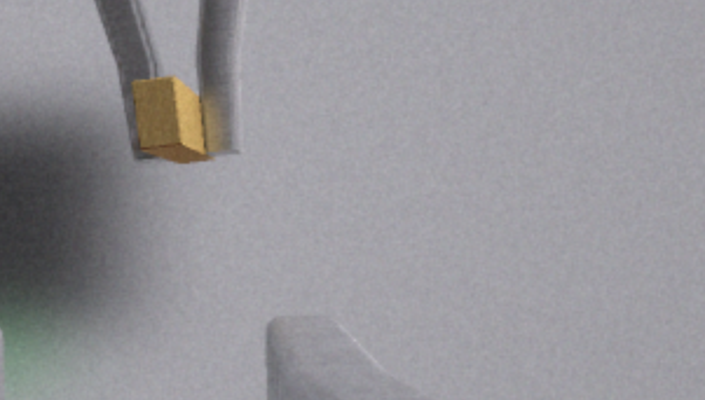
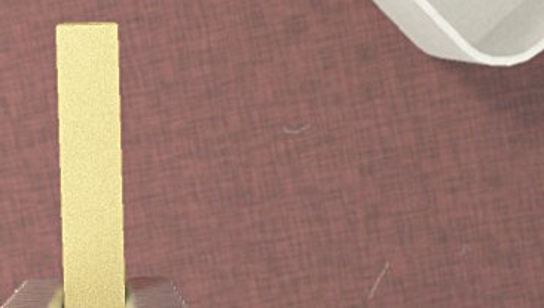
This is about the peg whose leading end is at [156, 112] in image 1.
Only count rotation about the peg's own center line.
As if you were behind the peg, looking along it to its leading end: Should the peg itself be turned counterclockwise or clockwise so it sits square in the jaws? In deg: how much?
2° counterclockwise
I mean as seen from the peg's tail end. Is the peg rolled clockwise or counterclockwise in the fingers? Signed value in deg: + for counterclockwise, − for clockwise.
-2
